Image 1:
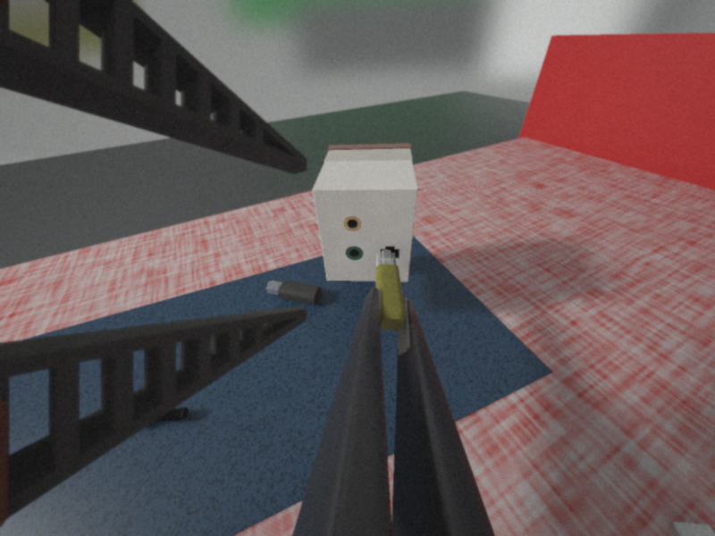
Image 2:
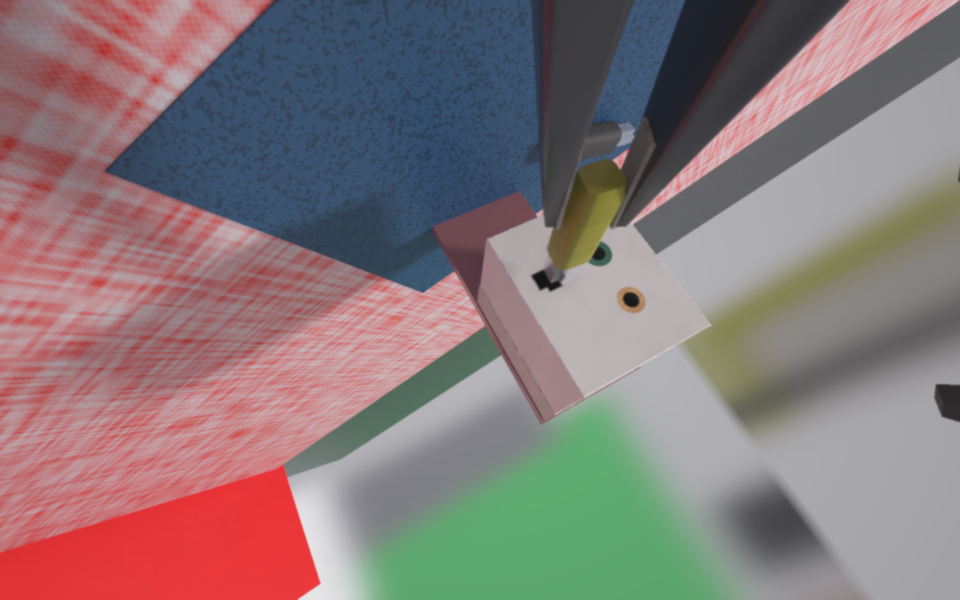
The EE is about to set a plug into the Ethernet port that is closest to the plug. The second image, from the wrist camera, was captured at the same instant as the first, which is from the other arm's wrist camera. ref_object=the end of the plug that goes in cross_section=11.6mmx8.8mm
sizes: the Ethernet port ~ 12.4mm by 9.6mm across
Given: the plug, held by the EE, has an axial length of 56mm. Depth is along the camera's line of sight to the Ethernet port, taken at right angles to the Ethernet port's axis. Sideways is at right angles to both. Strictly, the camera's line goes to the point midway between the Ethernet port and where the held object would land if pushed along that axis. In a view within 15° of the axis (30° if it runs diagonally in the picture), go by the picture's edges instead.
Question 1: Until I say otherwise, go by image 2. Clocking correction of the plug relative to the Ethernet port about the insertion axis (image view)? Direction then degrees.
CCW 7 deg
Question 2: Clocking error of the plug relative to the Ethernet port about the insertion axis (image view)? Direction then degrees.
CW 7 deg
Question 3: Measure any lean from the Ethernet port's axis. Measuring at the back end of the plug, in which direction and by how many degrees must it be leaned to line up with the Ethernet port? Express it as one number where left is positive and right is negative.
-2°
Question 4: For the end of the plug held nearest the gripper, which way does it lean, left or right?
left
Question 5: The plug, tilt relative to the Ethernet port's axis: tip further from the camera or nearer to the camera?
Further
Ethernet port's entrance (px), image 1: (389, 253)
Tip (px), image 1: (385, 256)
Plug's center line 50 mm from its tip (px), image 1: (391, 315)
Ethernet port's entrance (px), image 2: (548, 276)
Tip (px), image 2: (560, 271)
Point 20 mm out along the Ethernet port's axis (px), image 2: (560, 251)
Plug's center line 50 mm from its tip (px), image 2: (595, 191)
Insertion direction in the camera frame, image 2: [-0.05, 0.39, 0.92]
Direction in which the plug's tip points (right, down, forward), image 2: [0.00, 0.37, 0.93]
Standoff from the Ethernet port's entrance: 5 mm
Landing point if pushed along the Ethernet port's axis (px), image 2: (557, 276)
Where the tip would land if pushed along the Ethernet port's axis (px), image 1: (385, 251)
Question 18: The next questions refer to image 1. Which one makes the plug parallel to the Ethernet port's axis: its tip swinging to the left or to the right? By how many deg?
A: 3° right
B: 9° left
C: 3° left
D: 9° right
A
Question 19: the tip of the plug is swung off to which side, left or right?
left
